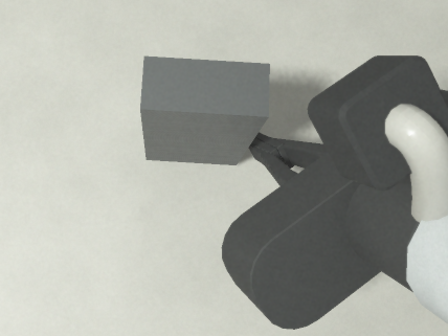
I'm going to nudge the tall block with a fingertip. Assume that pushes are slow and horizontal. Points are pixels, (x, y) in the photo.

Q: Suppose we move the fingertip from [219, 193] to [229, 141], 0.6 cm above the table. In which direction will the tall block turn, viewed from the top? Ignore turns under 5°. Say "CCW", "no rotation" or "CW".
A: CCW
